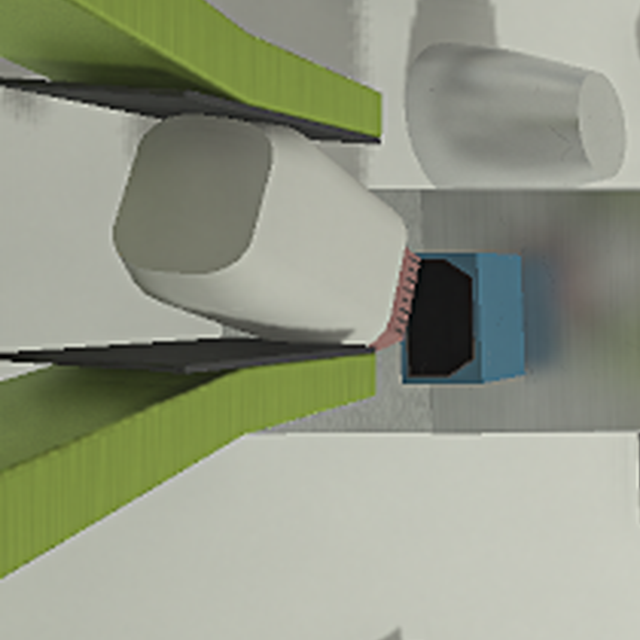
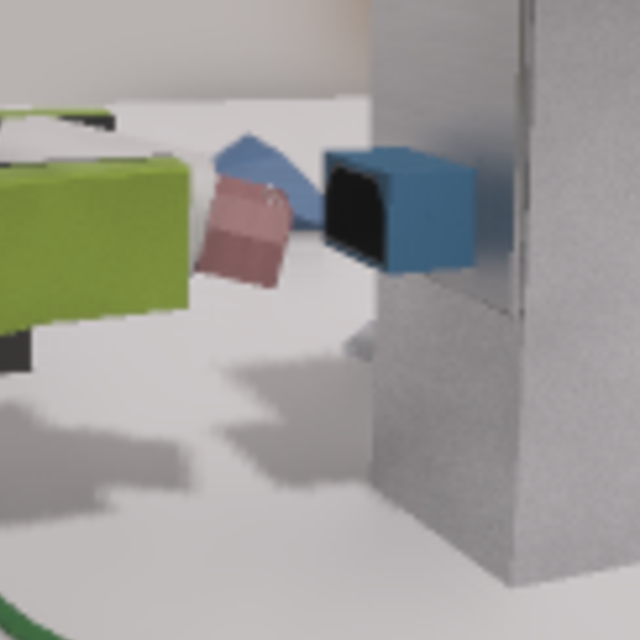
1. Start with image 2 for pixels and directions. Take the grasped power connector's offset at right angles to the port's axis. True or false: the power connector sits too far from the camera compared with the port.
True

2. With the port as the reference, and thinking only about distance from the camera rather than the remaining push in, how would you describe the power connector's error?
Further from the camera than the target

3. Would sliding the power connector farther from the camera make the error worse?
Yes

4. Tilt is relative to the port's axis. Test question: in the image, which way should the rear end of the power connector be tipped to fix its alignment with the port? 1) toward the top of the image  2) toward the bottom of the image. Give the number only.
2

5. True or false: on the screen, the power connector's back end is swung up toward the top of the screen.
True

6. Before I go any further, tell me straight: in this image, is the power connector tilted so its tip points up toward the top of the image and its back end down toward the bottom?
No

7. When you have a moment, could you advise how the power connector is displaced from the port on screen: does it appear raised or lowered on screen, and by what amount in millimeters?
Lowered, 3.2 mm

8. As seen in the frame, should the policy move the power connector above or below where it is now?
Above

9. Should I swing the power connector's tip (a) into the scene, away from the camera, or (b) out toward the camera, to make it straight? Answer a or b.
a

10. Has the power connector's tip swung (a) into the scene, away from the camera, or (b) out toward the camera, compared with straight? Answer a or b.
b

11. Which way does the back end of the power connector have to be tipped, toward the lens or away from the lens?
Toward the lens
